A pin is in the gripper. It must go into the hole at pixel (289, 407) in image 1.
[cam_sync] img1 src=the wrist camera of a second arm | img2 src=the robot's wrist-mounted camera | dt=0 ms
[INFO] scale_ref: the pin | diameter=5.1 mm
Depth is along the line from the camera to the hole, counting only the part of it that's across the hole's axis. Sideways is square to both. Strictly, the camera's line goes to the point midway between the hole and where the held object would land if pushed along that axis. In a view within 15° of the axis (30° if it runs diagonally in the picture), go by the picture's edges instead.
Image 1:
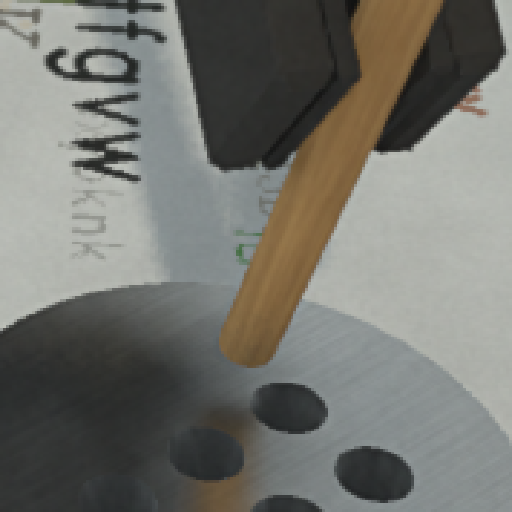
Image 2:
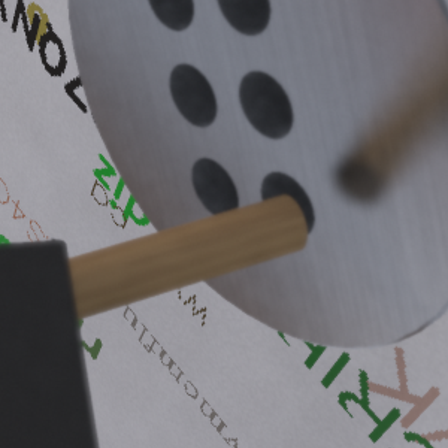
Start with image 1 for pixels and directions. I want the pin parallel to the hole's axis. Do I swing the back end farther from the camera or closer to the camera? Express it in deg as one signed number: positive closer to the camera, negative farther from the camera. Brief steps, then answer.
If it were straight, the pin would be seen about 50° from end-on
It's seen about 37° from end-on
Its back end leans 50 - 37 = 13° closer to the camera, so its tip points farther from the camera
Answer: -13
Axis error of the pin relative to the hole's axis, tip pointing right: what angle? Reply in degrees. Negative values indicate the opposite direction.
-7
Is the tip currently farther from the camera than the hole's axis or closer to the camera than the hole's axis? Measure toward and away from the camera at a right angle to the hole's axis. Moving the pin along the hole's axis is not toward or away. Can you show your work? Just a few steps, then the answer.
Image 1: tip at (247, 343), hole at (289, 407)
Image 2: tip at (291, 222), hole at (287, 204)
Let g be the gap along the axis, d the offset away from image 1's camera, and s the offset to the right in image 1
s ≈ -4.8 mm
In image 1 it looks 4.7 mm out along the axis: 0.75 g + 0.67 d + 0.01 s = 4.7
In image 2 it looks 1.6 mm across the axis (down is positive): 0.99 d + 0.12 s = 1.6
Solving: g = 4.4 mm, d = 2.2 mm
Answer: farther
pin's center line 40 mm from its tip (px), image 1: (390, 25)
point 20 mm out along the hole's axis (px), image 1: (333, 229)
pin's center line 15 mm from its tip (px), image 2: (140, 268)
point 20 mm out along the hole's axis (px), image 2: (127, 299)
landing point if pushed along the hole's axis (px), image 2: (325, 202)
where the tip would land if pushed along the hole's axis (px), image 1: (239, 380)
